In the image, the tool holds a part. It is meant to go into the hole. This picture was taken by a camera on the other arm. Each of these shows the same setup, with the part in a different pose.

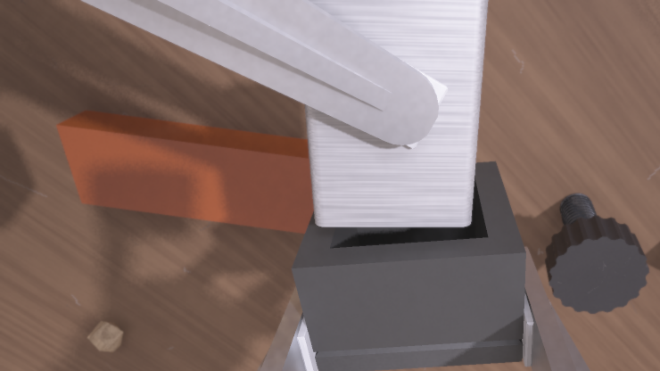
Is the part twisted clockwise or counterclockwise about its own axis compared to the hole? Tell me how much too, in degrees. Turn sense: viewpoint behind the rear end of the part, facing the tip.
2.6 degrees counterclockwise

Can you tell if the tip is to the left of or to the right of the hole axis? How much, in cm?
0.32 cm left

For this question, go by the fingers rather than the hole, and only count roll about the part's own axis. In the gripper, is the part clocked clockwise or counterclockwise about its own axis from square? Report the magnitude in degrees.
0.0 degrees

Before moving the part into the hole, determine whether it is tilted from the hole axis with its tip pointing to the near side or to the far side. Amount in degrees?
2.7 degrees to the near side
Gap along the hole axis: 0.33 cm

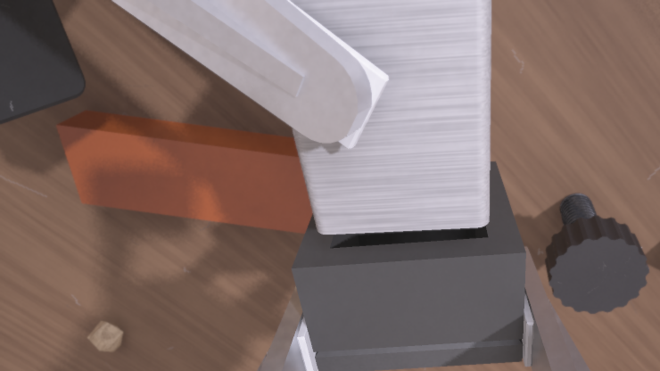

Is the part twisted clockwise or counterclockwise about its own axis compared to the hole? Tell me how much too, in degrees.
1.8 degrees clockwise

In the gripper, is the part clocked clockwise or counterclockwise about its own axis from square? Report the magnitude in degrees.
21.7 degrees counterclockwise

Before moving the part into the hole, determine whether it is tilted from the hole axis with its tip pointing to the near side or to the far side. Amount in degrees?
5.7 degrees to the far side
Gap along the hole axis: 0.95 cm

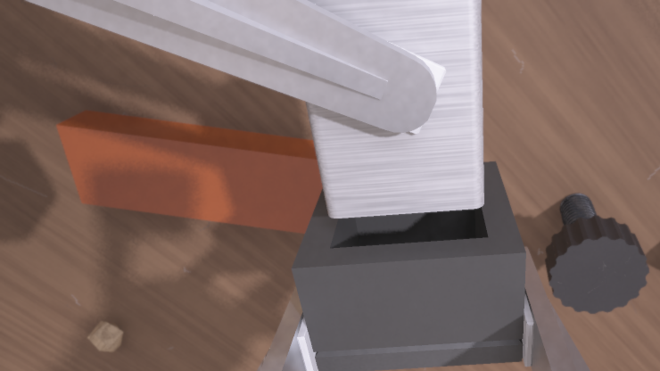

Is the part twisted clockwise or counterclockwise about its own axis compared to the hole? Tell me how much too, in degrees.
0.0 degrees

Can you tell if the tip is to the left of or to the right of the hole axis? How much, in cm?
0.00 cm

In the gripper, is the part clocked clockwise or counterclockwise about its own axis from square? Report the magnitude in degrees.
0.0 degrees

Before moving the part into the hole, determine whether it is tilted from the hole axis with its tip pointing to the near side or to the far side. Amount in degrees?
0.0 degrees
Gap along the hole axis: 0.62 cm

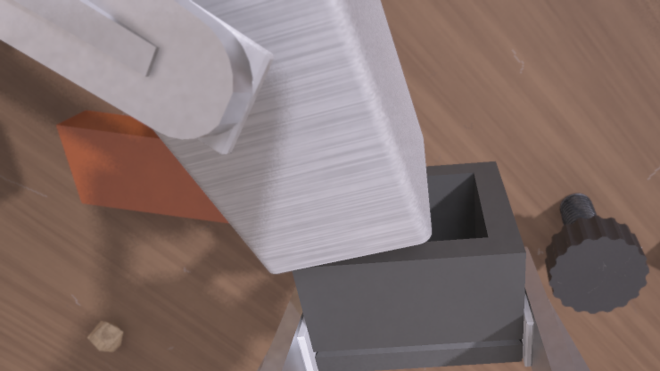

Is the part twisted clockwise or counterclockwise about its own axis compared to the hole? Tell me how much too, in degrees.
0.1 degrees counterclockwise

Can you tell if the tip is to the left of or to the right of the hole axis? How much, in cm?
1.18 cm left

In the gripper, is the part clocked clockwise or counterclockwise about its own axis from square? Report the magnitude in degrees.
6.5 degrees counterclockwise

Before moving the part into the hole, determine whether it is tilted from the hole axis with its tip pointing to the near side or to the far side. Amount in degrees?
16.7 degrees to the far side
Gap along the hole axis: 0.91 cm

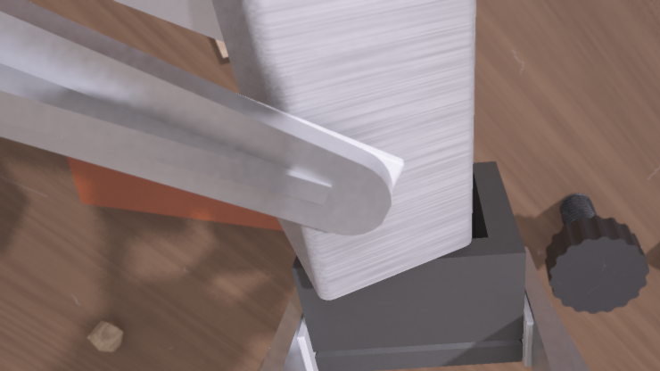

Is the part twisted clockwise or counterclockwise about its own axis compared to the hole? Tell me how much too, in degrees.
27.6 degrees counterclockwise

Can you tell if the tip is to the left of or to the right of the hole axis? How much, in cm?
0.88 cm left

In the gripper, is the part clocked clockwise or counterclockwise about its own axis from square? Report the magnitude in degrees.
27.6 degrees counterclockwise

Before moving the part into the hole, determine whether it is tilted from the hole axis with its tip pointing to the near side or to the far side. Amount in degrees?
8.8 degrees to the far side
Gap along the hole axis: 0.29 cm

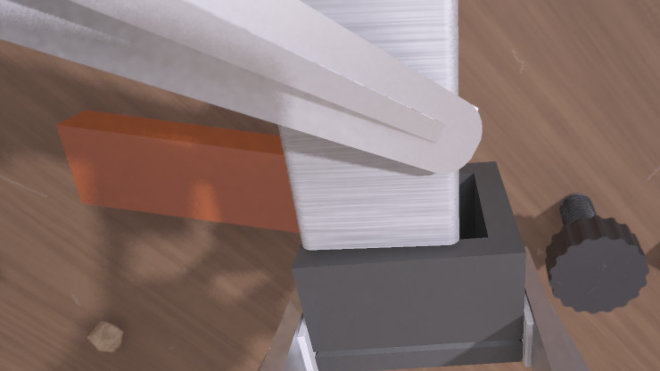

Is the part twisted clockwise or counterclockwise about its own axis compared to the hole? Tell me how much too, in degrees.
0.2 degrees clockwise

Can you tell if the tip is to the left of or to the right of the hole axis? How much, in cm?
0.55 cm left

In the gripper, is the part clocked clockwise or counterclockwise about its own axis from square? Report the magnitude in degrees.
29.3 degrees clockwise

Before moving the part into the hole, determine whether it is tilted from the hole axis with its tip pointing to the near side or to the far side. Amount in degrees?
0.4 degrees to the far side
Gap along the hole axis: 0.14 cm

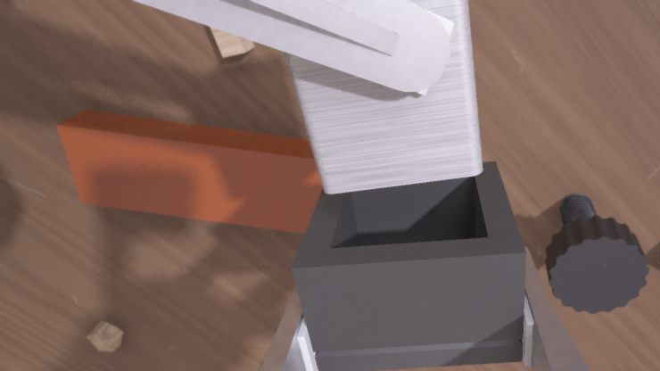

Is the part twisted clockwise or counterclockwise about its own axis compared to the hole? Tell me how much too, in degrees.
1.0 degrees clockwise

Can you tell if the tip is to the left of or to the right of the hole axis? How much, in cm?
0.01 cm right

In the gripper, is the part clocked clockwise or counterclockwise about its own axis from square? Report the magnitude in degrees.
11.3 degrees clockwise

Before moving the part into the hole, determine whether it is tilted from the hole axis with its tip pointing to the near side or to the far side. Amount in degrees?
1.5 degrees to the far side
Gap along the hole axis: 1.24 cm

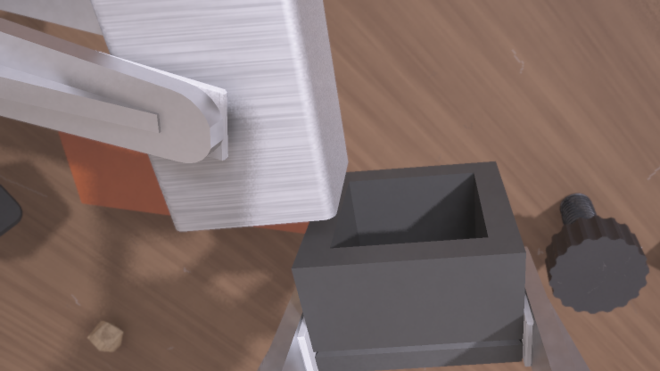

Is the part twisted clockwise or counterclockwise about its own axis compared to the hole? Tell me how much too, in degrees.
2.3 degrees counterclockwise

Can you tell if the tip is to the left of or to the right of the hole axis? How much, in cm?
2.83 cm left

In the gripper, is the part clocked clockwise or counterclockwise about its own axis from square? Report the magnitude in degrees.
14.7 degrees counterclockwise

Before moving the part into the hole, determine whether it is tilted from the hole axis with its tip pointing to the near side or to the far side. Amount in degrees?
0.2 degrees to the near side
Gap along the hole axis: 0.73 cm
